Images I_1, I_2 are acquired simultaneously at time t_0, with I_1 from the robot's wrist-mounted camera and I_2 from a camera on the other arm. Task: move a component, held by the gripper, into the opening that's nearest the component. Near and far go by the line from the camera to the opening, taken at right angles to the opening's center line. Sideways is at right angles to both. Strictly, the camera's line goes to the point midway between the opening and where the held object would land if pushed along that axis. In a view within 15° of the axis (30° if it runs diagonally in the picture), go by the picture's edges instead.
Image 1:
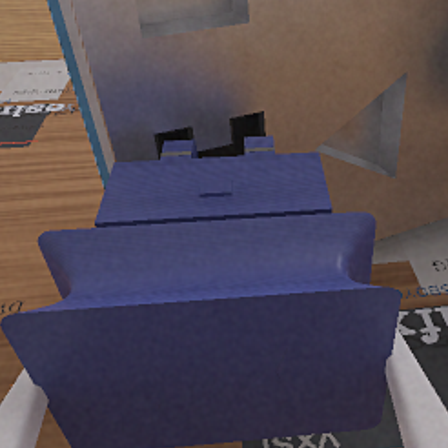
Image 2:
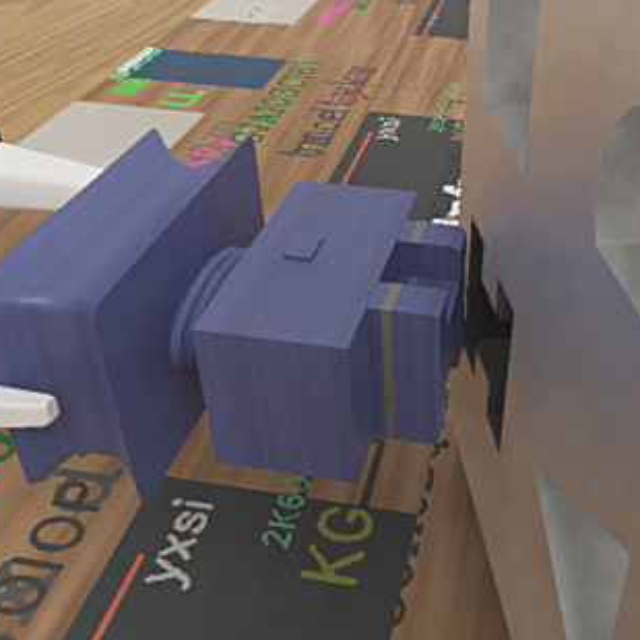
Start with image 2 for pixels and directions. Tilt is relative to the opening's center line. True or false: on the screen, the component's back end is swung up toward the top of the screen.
True
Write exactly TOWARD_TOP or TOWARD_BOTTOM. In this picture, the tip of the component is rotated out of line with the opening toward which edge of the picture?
TOWARD_BOTTOM
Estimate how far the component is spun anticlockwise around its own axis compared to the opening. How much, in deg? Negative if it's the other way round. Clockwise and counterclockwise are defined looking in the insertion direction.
0
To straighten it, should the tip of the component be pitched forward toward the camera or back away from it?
The tip should be pitched back away from the camera.
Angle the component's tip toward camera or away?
away
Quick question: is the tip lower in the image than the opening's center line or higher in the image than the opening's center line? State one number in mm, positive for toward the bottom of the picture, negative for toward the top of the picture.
-0.1
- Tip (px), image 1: (225, 182)
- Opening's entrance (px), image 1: (218, 173)
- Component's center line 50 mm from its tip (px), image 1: (221, 330)
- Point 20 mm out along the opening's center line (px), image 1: (247, 211)
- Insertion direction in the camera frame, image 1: [-0.46, -0.58, 0.67]
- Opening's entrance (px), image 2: (485, 331)
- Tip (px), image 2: (453, 333)
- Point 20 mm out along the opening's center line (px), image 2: (361, 341)
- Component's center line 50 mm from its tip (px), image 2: (162, 298)
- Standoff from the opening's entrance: 5.3 mm
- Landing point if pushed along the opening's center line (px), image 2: (485, 330)
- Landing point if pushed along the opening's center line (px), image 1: (218, 173)
